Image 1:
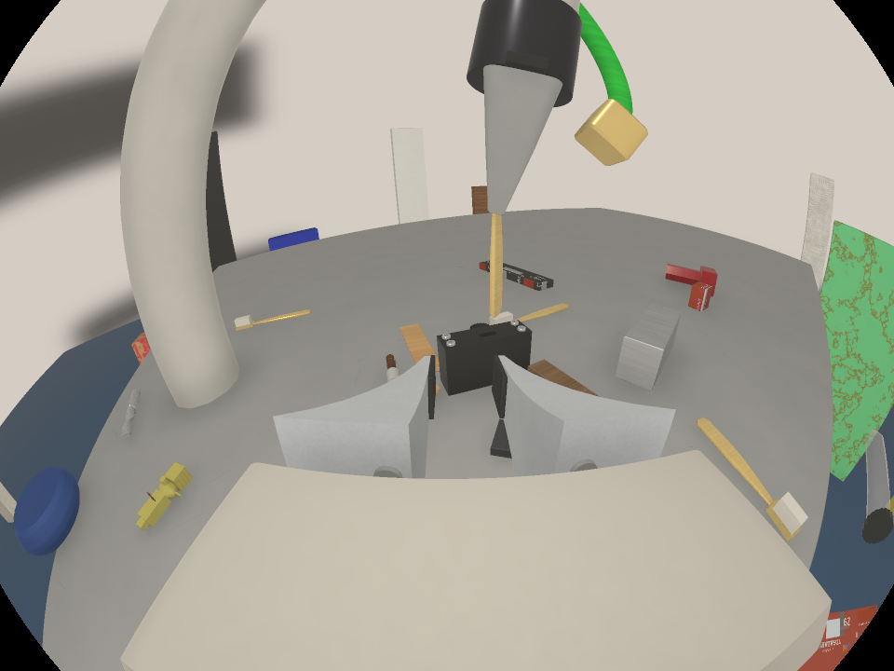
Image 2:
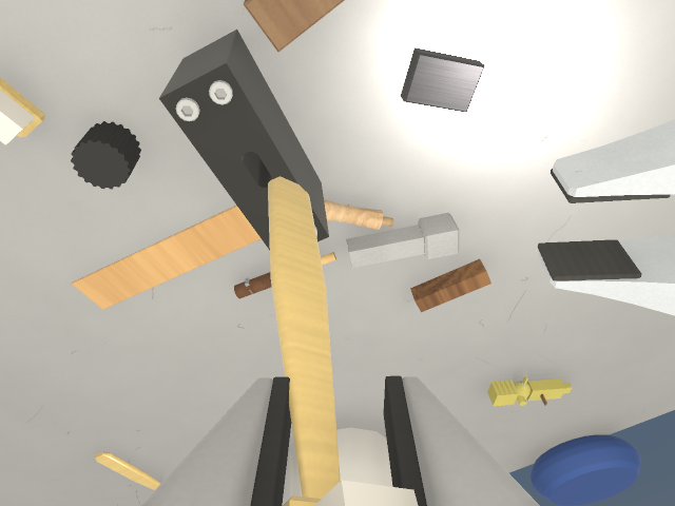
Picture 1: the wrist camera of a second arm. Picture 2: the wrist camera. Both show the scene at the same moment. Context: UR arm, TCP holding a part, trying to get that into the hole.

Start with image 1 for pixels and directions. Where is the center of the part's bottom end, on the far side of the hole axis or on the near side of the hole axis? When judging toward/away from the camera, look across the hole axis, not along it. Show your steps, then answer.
Image 1: leading end at x=495, y=315, hole at x=487, y=334
Image 2: leading end at x=288, y=184, hole at x=257, y=170
Let g be the gap along the axis, d the offset away from image 1's camera, and s the offset to the right in image 1
s ≈ 4.9 mm
In image 1 it looks 11.3 mm out along the axis: 0.89 g + 0.46 d - 0.01 s = 11.3
In image 2 it looks 7.9 mm across the axis (right is positive): -0.98 d - 0.18 s = 7.9
Solving: g = 17.4 mm, d = -9.0 mm
Answer: Near side

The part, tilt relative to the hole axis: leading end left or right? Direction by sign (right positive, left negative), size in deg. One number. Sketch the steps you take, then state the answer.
Leading end at x=495, y=315
50 mm back along its center line: x=496, y=235
If it were straight, that would be at x=494, y=235
The difference has a component of 2.1 px right
At about 1.78 px/mm, that's 2.1 / 1.78 = 1.2 mm
Its back end leans asin(1.2 / 50) = 1° that way, so its leading end points left
Answer: -1

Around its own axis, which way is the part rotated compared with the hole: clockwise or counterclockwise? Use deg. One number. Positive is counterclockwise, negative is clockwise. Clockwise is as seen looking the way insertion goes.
35

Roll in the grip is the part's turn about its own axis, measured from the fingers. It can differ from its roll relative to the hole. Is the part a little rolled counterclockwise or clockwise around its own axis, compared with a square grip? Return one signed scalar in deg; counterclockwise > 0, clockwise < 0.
-31

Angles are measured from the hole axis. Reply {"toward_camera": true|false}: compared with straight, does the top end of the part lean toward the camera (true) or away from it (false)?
{"toward_camera": true}

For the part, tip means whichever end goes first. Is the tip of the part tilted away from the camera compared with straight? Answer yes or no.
yes

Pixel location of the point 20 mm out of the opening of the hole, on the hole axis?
x=487, y=306

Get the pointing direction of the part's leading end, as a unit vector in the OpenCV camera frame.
[0.05, 0.87, 0.50]

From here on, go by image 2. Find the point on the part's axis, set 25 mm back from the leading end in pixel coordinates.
x=294, y=240

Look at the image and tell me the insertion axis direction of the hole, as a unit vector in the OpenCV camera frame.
[-0.10, -0.63, 0.77]

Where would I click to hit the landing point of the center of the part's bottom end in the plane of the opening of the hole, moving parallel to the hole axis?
x=287, y=153

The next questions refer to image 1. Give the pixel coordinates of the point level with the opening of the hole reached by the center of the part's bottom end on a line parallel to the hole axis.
x=495, y=340
